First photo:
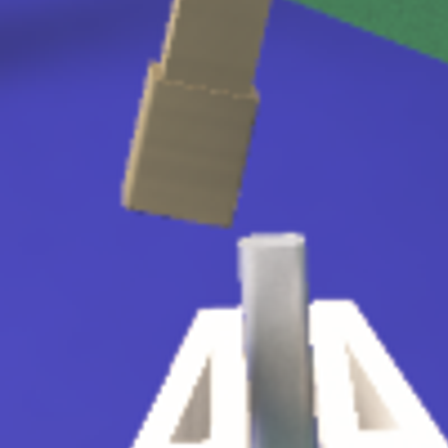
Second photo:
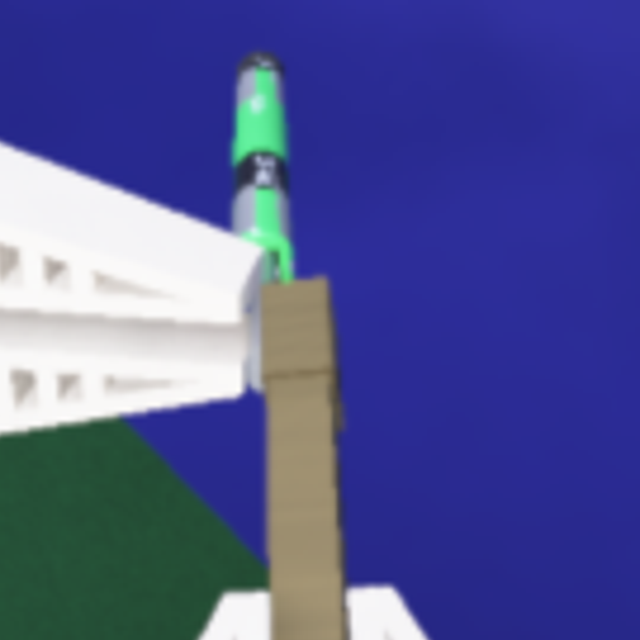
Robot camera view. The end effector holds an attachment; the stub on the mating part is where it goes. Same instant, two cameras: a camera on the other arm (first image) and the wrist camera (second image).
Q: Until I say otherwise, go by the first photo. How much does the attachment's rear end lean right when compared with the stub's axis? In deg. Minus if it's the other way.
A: 16

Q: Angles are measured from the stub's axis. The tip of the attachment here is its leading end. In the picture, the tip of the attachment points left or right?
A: left

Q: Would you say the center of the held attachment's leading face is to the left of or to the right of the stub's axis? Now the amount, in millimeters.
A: 10 mm left

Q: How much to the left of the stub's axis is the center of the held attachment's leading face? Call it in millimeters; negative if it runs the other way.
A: 10

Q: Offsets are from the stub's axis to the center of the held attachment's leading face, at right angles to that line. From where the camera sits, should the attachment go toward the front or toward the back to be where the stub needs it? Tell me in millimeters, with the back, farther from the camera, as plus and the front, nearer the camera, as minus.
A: -6 mm

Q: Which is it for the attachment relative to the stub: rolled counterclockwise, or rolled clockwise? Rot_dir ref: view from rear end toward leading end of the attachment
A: counterclockwise

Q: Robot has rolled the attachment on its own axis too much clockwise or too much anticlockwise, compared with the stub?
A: anticlockwise

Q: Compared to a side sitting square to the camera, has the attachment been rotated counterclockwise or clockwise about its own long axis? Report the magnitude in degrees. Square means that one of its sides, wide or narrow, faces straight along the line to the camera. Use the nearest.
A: 7 degrees counterclockwise

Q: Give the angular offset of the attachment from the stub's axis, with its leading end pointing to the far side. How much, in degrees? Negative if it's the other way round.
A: 1

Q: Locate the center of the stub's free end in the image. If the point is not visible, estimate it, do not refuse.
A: (271, 240)

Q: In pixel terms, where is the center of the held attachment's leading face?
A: (176, 206)

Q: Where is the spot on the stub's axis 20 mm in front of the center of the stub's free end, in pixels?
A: (259, 60)

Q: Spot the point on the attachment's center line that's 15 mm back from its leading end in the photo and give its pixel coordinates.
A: (204, 79)

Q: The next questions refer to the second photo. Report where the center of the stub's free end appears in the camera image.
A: (262, 369)

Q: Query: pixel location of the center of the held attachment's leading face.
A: (299, 311)

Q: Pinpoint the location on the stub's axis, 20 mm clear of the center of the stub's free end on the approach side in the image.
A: (263, 464)

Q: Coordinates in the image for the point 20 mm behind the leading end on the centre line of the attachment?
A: (304, 438)

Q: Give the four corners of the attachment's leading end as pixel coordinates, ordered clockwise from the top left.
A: (259, 282), (328, 275), (338, 339), (272, 345)

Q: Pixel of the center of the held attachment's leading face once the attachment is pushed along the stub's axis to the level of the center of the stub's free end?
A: (299, 300)

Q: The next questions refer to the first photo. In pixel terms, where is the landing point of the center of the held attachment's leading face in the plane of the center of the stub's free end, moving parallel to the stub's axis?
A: (177, 230)

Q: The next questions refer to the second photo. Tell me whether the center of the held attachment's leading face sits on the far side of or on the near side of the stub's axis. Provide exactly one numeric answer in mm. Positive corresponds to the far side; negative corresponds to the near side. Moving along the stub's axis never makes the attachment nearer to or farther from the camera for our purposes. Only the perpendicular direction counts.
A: -11
